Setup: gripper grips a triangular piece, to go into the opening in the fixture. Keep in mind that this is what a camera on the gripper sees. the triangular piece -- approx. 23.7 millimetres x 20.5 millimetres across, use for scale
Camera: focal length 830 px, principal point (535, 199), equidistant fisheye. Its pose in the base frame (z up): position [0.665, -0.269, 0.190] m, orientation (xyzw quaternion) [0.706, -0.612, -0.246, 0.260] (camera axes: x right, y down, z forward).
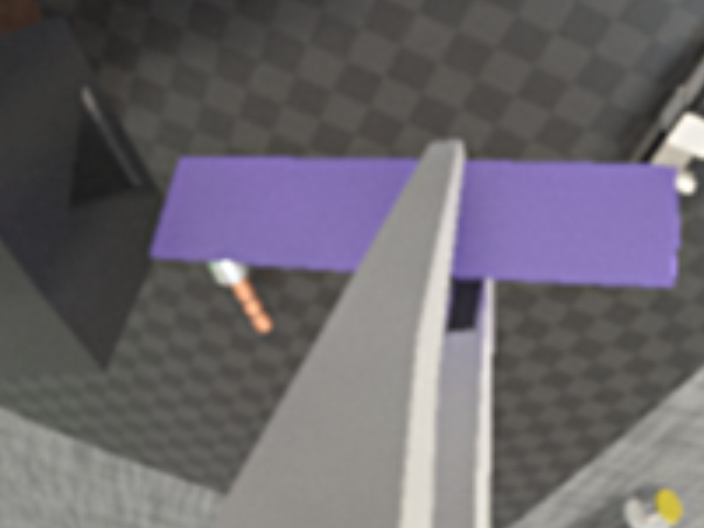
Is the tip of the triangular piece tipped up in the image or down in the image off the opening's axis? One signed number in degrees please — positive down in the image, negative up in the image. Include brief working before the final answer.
Tip at (180, 219)
50 mm back along its center line: (390, 229)
If it were straight, that would be at (392, 191)
The difference has a component of 36.6 px down in the image
At about 5.06 px/mm, that's 36.6 / 5.06 = 7.2 mm
Its back end leans asin(7.2 / 50) = 8° that way, so its tip points up in the image
So: -8
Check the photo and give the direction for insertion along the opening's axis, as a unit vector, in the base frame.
[-0.31, 0.95, 0.00]
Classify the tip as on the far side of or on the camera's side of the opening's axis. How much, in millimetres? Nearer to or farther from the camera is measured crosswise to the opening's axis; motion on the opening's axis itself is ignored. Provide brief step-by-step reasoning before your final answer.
Tip at (180, 219), opening at (99, 162)
Gap along the axis ≈ 17.8 mm
Pushed straight in, it lands at (118, 228)
Its miss has a component of 9.3 px away from the camera
Scale that way ≈ 2.59 px/mm
Offset = 9.3 / 2.59 = 3.6 mm
So: Far side, 3.6 mm
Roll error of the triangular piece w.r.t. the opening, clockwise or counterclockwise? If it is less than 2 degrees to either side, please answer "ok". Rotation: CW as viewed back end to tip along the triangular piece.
Clockwise
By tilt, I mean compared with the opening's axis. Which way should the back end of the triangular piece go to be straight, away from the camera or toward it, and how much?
Away from the camera, 3 degrees.
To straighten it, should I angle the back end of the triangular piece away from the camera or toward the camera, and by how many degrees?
Away from the camera, 3 degrees
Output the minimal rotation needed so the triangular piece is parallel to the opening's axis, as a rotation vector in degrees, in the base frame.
[7, 2, 5]
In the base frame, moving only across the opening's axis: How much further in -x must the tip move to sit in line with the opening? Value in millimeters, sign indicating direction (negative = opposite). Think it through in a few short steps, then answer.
Move down in the image ≈ -15.3 mm, along [-0.76, -0.25, 0.60]
Move away from the camera ≈ -3.6 mm, along [-0.57, -0.19, -0.80]
x: -15.3 × -0.76 + -3.6 × -0.57 = 13.7 mm
So: -13.7
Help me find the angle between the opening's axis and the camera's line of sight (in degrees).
52 degrees
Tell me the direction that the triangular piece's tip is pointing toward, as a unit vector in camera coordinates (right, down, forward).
[-0.98, -0.03, 0.18]
